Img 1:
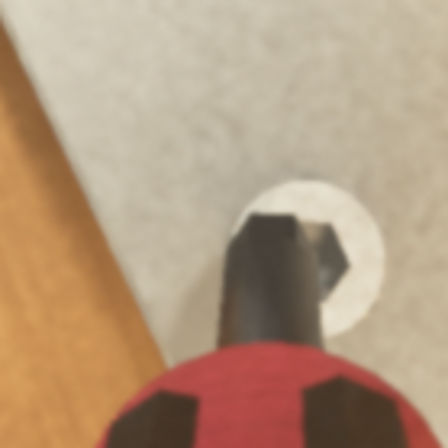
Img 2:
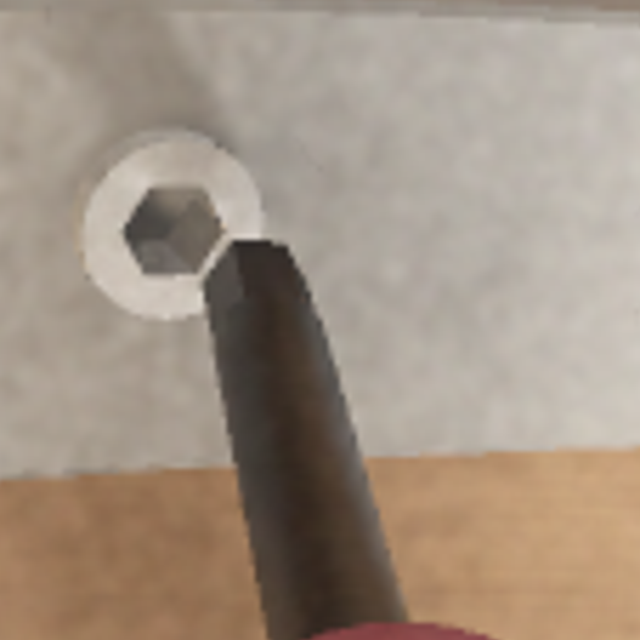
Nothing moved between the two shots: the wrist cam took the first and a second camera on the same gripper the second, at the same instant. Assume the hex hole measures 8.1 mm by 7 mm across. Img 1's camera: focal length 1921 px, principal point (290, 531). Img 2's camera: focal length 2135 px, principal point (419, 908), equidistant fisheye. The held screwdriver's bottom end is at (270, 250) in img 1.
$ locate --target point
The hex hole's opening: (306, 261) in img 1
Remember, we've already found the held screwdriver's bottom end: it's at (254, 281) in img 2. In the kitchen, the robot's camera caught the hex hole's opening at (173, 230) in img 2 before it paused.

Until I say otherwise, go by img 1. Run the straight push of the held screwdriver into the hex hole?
Not yet. Swing the held screwdriver's back end 11° left and 8° up in the image, pivoting on its leading end. Shift the held screwdriver 0.9 mm right and 2.2 mm down in the image. Then slide it straight in.
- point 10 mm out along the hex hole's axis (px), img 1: (285, 274)
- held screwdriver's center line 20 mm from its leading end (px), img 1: (270, 319)
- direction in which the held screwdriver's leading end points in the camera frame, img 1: [-0.01, -0.38, 0.92]
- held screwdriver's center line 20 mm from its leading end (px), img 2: (286, 413)
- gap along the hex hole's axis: 12.1 mm
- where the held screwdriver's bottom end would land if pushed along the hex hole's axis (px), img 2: (204, 232)
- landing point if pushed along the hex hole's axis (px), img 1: (296, 235)
